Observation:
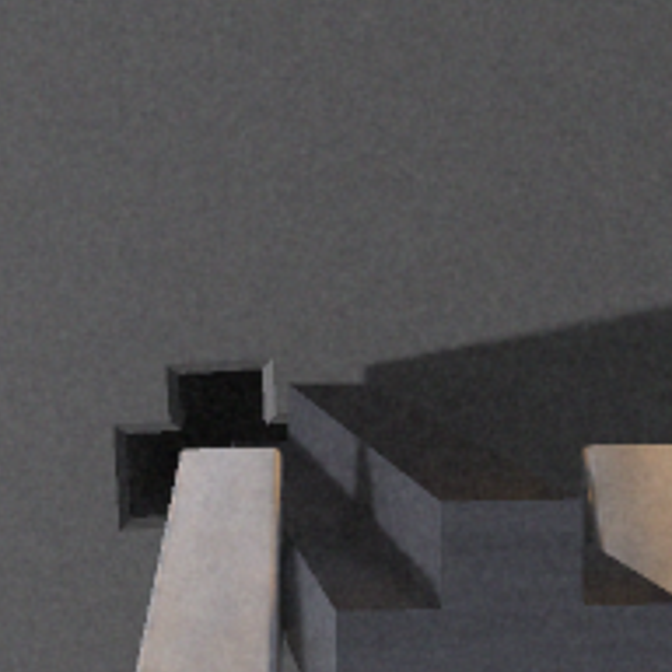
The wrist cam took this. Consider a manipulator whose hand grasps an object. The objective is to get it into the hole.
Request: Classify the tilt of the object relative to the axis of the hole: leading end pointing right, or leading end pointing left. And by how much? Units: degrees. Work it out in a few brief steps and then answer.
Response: Leading end at (328, 479)
50 mm back along its center line: (412, 570)
If it were straight, that would be at (357, 591)
The difference has a component of 55.3 px right
At about 19.68 px/mm, that's 55.3 / 19.68 = 2.8 mm
Its tail end leans asin(2.8 / 50) = 3° that way, so its leading end points left
=> Left, 3°
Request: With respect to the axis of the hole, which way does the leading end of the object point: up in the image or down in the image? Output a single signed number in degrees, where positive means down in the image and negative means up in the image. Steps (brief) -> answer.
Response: Leading end at (328, 479)
50 mm back along its center line: (412, 570)
If it were straight, that would be at (357, 591)
The difference has a component of 20.3 px up in the image
At about 19.75 px/mm, that's 20.3 / 19.75 = 1.0 mm
Its tail end leans asin(1.0 / 50) = 1° that way, so its leading end points down in the image
=> 1
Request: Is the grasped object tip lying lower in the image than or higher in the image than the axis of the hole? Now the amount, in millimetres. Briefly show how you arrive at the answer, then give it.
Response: Leading end at (328, 479), hole at (225, 470)
Gap along the axis ≈ 4.0 mm
Pushed straight in, it lands at (326, 473)
Its miss has a component of 3.0 px down in the image
Scale that way ≈ 13.9 px/mm
Offset = 3.0 / 13.9 = 0.2 mm
=> Lower, 0.2 mm
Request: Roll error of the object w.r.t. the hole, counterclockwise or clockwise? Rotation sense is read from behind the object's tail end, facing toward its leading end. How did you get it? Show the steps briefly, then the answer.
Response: Across its leading end, its midline runs from (232, 481) to (423, 478)
Matched to the hole, that would run from (232, 486) to (423, 472)
So it's rolled about 3° clockwise
=> Clockwise
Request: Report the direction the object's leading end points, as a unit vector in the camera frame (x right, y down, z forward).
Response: [-0.07, 0.04, 1.00]
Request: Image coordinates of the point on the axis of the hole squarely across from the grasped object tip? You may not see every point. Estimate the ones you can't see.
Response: (225, 476)
